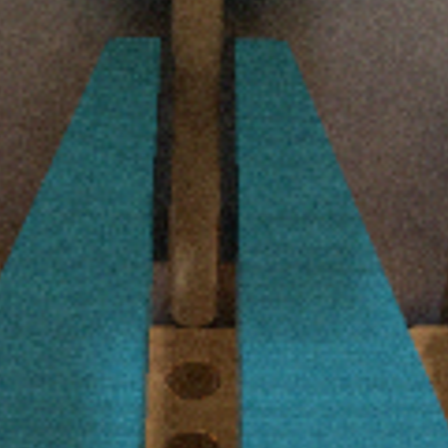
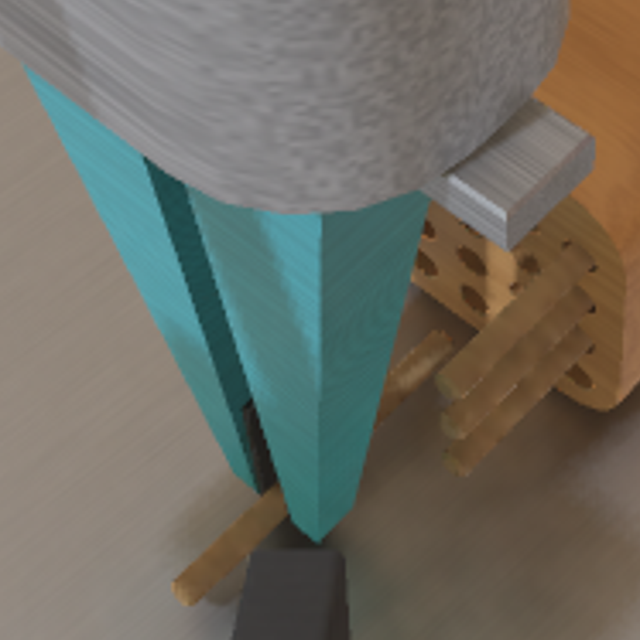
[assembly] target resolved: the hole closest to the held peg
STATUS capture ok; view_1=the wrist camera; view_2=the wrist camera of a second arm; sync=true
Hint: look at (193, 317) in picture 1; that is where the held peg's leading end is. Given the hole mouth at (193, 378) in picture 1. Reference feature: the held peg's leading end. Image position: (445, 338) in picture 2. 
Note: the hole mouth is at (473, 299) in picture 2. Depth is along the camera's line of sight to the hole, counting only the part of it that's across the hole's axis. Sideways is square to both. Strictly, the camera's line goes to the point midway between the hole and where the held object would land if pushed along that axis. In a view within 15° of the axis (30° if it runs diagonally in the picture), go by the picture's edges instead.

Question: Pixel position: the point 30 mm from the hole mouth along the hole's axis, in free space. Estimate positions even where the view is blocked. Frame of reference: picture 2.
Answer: (340, 428)
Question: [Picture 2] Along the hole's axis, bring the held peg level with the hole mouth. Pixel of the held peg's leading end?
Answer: (474, 310)
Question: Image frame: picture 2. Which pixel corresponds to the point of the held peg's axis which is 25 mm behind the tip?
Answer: (334, 447)
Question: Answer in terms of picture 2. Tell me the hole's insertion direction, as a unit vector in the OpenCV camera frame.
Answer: [0.63, -0.56, 0.54]
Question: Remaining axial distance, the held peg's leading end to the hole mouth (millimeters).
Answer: 6.8 mm
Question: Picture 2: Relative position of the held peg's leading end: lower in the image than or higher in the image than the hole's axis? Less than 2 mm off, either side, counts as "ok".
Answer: ok
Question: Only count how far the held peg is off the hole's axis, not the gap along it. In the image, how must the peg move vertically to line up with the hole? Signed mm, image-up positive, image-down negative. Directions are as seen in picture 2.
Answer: +1.4 mm
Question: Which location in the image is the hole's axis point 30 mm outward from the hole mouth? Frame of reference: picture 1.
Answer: (196, 178)
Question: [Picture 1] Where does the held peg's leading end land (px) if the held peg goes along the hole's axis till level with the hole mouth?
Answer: (192, 358)
